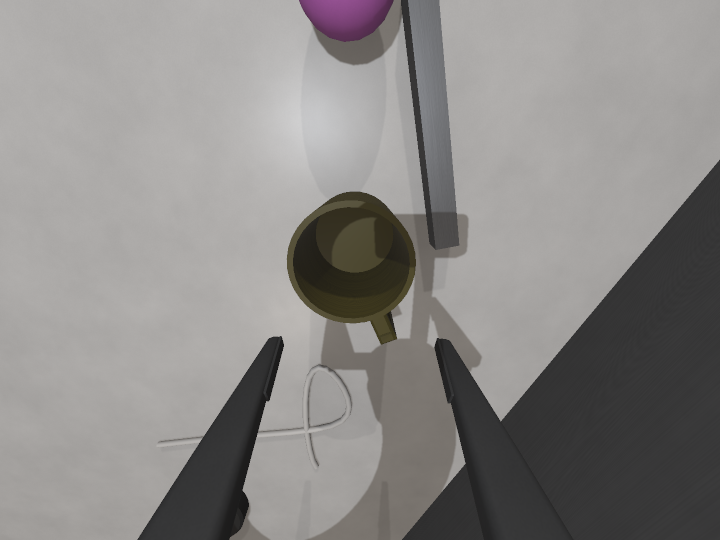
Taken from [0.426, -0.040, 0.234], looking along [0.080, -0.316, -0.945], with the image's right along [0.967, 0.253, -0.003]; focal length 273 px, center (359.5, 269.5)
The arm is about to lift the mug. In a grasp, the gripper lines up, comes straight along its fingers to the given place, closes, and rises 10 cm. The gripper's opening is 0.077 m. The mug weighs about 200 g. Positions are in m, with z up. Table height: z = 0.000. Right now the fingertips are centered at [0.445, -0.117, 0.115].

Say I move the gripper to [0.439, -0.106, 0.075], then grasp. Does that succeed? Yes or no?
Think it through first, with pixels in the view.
Open fingertips: [293, 286] and [415, 288]
Their height above the table: 0.075 m
Way in: clear.
The fingers overlap it by 0.015 m from their tips.
Width at the pads: 0.065 m
Once gripped, the pads press on it about 10° from head-on.
Weight: about 200 g
Center of mass: [356, 253]
The pads can hold that.
Answer: Yes

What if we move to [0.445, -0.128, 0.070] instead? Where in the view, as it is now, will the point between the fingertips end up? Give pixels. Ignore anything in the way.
[355, 316]

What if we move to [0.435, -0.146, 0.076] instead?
[334, 339]

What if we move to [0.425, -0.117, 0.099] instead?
[324, 316]

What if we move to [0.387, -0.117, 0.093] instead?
[259, 296]
